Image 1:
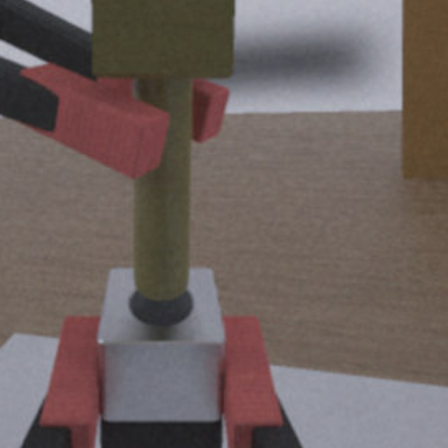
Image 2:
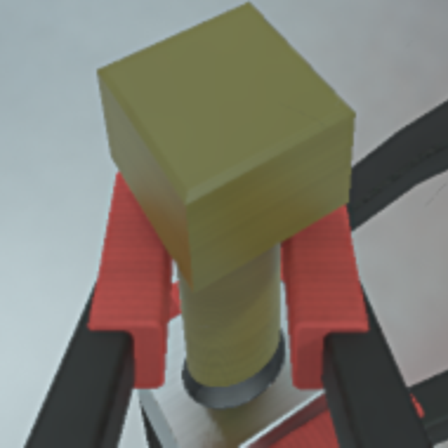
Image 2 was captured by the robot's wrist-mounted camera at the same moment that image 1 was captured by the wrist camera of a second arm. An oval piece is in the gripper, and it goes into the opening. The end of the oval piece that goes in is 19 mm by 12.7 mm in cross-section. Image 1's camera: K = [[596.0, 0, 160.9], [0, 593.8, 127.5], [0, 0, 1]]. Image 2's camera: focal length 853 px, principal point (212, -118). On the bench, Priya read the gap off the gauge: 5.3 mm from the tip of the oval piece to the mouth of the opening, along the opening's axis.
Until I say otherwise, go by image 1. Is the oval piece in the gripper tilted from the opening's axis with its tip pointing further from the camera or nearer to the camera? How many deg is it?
0°
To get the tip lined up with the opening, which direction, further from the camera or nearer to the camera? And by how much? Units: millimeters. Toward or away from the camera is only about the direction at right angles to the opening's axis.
0 mm
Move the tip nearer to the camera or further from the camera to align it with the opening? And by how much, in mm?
0 mm
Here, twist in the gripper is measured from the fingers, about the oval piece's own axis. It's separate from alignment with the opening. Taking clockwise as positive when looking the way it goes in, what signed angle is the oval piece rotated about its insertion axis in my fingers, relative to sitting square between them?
-32°
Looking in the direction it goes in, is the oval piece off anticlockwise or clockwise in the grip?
anticlockwise
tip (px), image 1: (161, 279)
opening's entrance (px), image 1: (161, 300)
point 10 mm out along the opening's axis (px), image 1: (161, 261)
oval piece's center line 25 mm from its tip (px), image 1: (162, 176)
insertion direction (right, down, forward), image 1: [0.00, 0.97, 0.23]
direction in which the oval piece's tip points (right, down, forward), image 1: [-0.01, 0.97, 0.24]
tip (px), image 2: (233, 345)
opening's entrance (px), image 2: (235, 359)
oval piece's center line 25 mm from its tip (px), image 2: (230, 270)
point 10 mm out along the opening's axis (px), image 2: (234, 332)
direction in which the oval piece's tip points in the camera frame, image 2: [0.04, 0.82, 0.57]
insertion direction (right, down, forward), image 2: [0.04, 0.82, 0.57]
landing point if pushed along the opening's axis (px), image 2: (234, 359)
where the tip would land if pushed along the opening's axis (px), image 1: (161, 300)
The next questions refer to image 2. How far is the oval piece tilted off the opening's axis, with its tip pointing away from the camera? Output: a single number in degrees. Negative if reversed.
0
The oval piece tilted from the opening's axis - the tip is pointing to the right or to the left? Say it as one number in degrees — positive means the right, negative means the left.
0
